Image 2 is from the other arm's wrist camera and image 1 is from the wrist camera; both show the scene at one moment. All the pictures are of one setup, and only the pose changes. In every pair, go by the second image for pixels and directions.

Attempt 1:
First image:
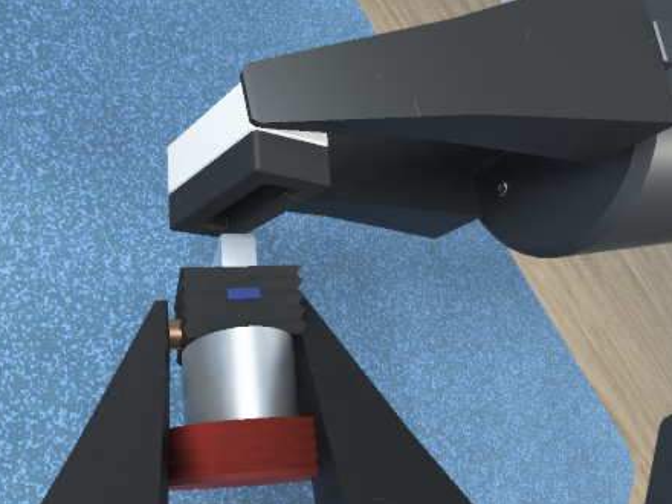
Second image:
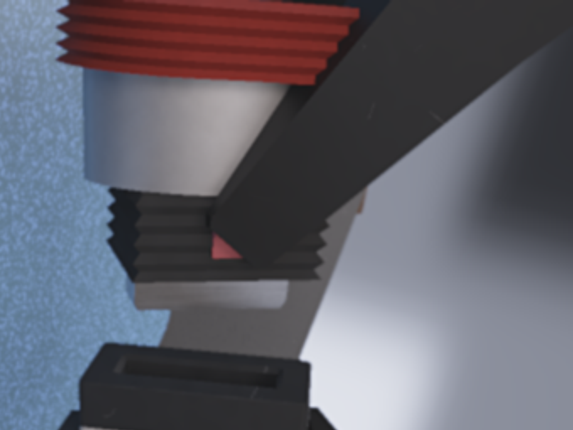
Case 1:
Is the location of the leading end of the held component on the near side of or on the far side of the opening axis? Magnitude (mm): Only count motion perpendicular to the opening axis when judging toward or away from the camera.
Far side, 5 mm

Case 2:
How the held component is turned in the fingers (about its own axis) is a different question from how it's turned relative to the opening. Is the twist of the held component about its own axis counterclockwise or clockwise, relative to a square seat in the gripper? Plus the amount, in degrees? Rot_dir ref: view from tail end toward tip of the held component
Clockwise, 4.6°

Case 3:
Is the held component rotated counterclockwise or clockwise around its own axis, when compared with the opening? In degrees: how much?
Counterclockwise, 24.0°
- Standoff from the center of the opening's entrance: 12 mm

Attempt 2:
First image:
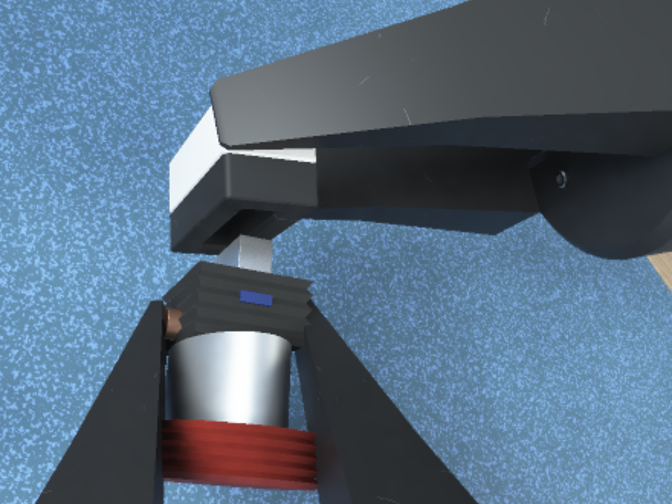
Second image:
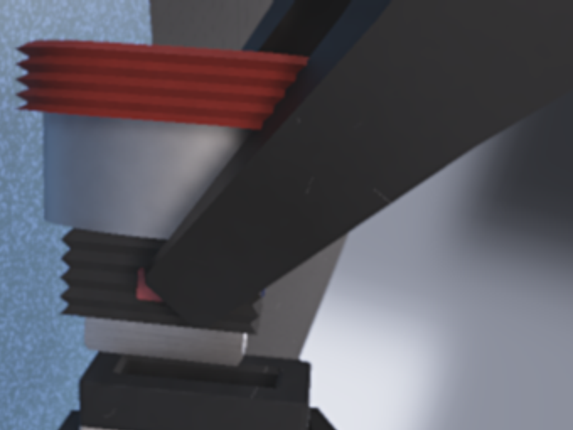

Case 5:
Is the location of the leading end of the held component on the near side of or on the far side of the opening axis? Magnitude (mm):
Near side, 1 mm

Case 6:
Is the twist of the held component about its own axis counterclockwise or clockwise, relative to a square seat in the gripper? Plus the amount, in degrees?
Clockwise, 16.3°

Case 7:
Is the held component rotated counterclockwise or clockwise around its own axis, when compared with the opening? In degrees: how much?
Counterclockwise, 1.3°
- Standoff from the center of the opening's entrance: 4 mm

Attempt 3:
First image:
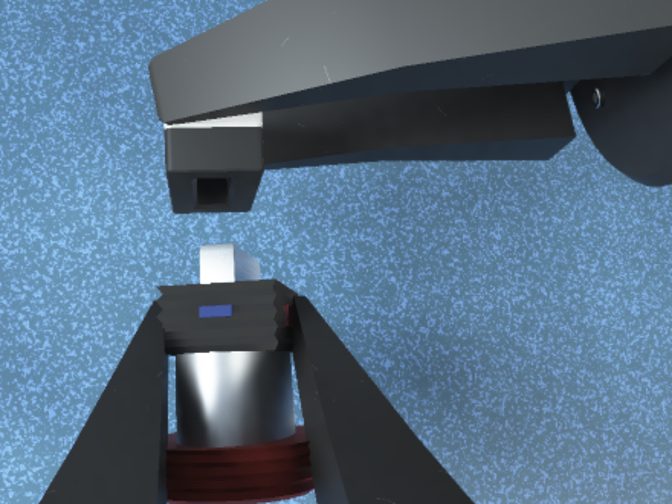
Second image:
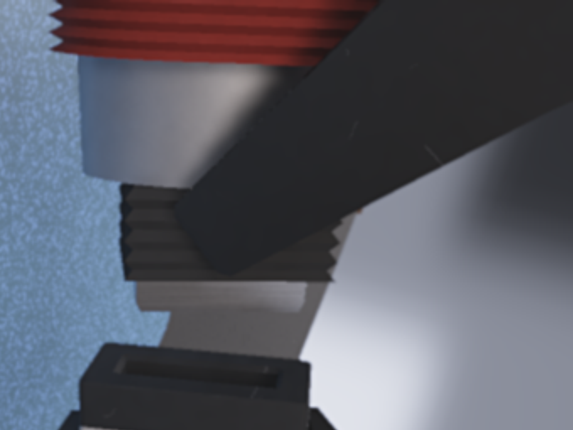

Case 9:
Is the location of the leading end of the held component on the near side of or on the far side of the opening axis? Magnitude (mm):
Near side, 4 mm

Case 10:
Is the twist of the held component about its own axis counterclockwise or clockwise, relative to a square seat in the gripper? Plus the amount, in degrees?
Counterclockwise, 15.3°

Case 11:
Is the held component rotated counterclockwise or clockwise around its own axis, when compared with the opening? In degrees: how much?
Counterclockwise, 15.3°
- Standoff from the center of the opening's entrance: 15 mm

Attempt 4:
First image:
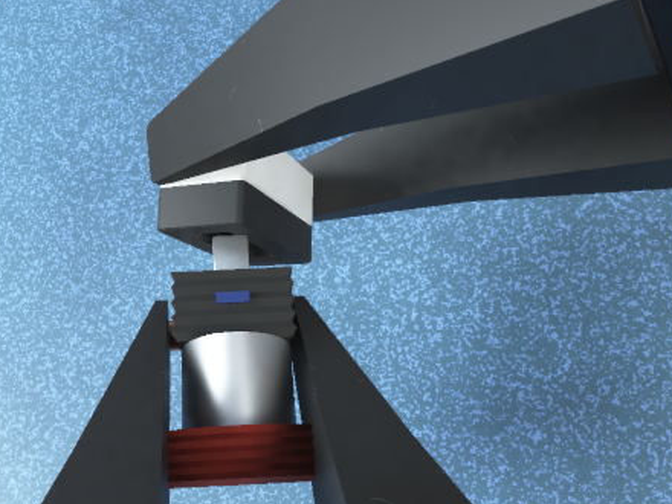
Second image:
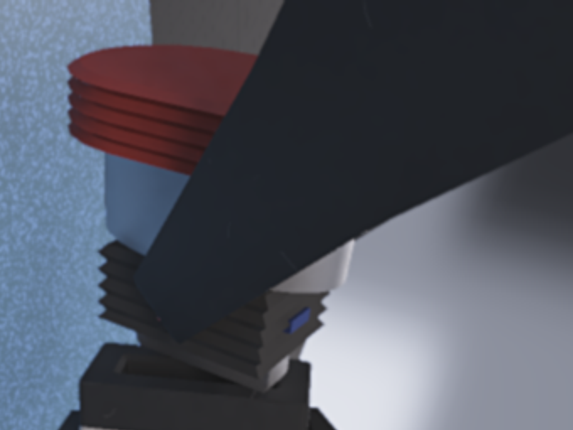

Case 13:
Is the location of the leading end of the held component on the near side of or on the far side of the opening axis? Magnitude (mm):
Far side, 1 mm

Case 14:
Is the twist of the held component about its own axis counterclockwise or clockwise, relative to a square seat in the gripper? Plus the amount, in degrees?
Counterclockwise, 3.6°

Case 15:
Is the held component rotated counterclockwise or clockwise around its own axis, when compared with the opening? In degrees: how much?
Clockwise, 24.3°
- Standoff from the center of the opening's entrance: 2 mm

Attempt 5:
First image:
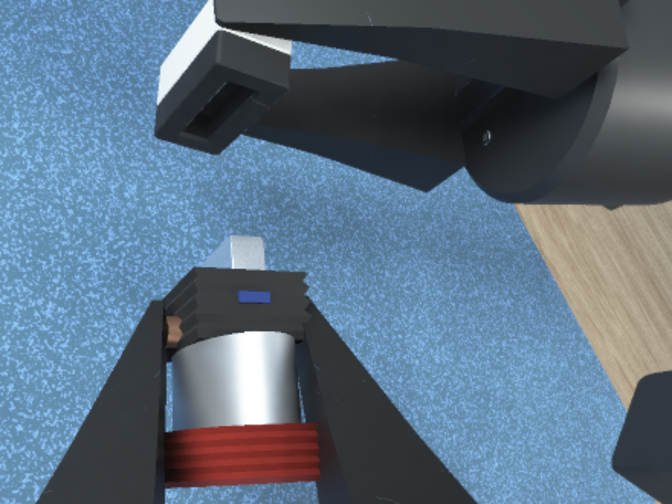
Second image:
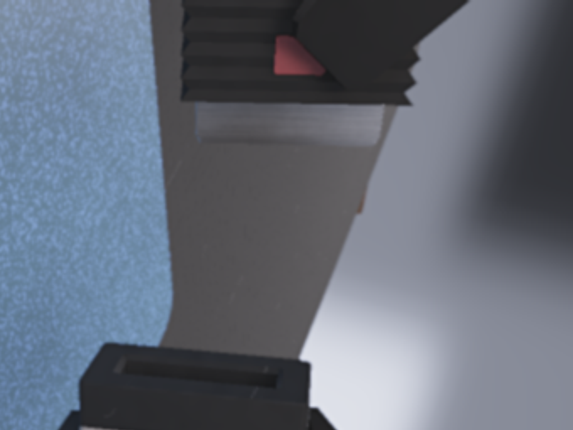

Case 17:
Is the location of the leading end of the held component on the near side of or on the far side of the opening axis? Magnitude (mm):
Near side, 1 mm

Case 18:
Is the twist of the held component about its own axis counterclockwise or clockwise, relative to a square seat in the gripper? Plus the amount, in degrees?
Clockwise, 16.2°

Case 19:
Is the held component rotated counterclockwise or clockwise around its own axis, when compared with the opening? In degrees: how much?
Counterclockwise, 8.0°
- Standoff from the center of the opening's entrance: 44 mm

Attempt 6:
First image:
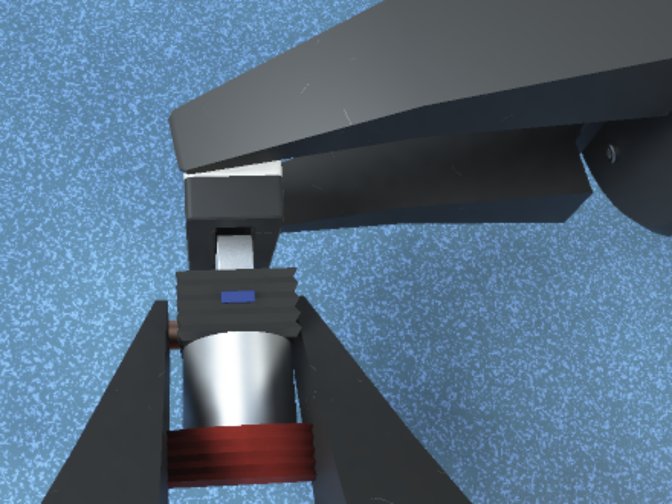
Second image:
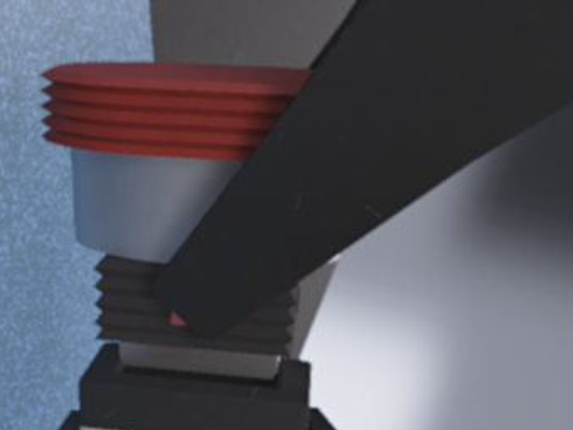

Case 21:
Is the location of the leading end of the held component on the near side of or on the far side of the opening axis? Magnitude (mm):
0 mm

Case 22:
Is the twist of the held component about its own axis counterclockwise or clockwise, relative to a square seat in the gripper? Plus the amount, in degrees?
0.0°

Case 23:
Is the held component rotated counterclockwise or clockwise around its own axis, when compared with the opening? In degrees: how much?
0.0°
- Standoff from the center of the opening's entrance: 1 mm
